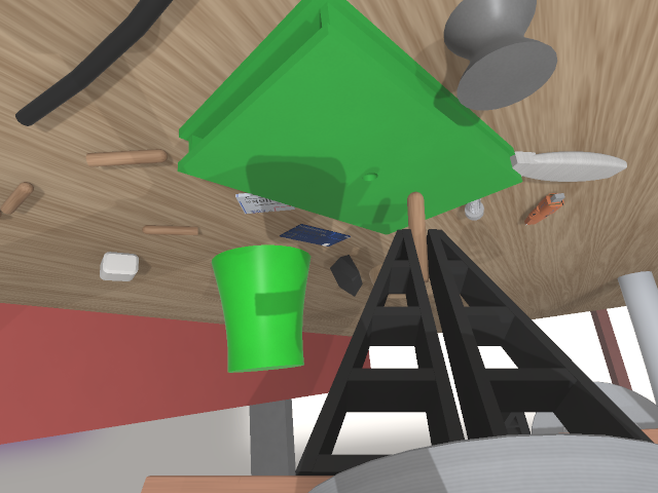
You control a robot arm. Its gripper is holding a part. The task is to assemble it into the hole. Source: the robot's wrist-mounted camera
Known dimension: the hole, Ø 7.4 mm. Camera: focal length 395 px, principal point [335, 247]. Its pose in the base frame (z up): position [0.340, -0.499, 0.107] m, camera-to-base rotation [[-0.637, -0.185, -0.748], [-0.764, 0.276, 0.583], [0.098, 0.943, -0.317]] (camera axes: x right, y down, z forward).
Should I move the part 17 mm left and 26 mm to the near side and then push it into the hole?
No. That move goes the wrong way. Swing the part's back end 6° right, pivoting on its tip. Move the part 17 mm left and 26 mm to the far side. Then guide it straight in.
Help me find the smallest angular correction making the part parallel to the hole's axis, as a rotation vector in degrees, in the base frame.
[6, -2, 0]
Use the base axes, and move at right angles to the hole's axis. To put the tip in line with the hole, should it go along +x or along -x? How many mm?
14 mm -x
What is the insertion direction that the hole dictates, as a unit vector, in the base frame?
[0.00, 0.00, -1.00]
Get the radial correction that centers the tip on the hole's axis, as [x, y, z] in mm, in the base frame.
[-14.4, 27.1, 0.0]
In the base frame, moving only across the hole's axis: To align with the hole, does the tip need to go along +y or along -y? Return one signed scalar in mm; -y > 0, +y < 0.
-27
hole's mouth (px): [370, 176]
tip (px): [414, 192]
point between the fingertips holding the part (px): [417, 241]
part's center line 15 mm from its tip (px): [417, 230]
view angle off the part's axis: 66°
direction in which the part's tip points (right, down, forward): [0.00, -0.96, 0.29]
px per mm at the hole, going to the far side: 1.0
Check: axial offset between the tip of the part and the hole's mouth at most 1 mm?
no
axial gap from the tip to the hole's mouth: 23 mm
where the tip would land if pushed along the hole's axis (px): [405, 139]
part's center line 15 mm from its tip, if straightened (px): [421, 229]
